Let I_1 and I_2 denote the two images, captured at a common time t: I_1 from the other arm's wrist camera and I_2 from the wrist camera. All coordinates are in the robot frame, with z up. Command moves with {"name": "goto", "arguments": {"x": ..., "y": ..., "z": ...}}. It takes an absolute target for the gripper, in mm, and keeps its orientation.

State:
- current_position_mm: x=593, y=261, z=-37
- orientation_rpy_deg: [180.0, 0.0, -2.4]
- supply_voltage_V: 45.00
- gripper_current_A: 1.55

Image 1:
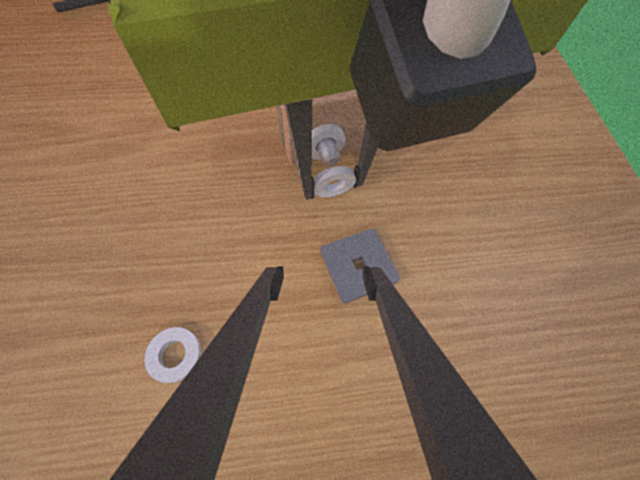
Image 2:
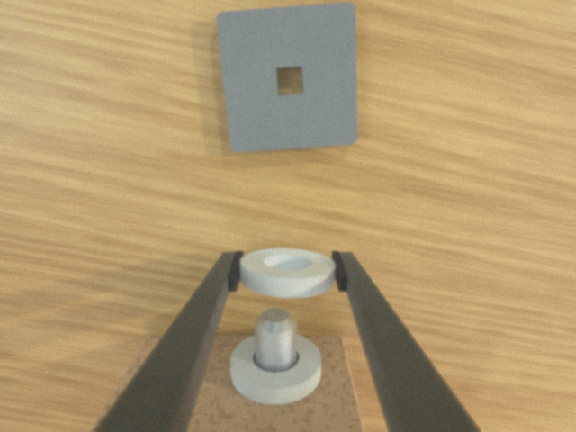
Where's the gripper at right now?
x=593, y=261, z=-37
